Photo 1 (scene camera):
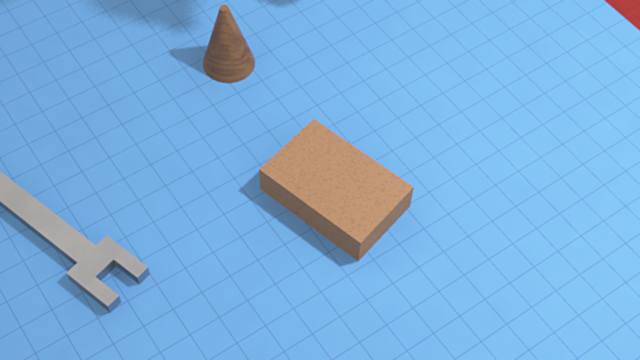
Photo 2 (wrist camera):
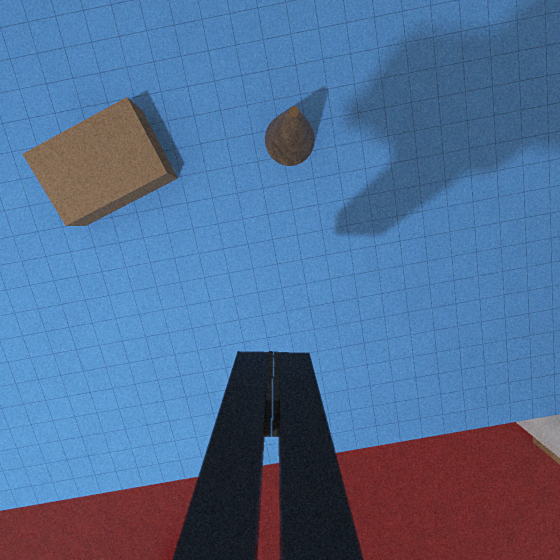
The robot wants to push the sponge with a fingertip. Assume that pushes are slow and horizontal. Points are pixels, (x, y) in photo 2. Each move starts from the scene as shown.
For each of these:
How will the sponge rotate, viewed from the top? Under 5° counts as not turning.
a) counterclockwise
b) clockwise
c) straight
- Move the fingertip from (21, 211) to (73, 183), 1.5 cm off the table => c
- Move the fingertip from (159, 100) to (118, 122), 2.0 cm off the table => a
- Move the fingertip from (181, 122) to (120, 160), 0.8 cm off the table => c
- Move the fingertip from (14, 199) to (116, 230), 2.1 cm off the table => a
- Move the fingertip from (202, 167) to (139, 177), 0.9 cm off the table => b
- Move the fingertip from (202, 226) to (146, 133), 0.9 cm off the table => a
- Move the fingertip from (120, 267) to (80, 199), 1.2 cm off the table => b
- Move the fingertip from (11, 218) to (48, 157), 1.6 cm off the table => b
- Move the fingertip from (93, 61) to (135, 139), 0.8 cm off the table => b
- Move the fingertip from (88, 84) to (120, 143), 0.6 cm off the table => b
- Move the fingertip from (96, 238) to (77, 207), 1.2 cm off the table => b
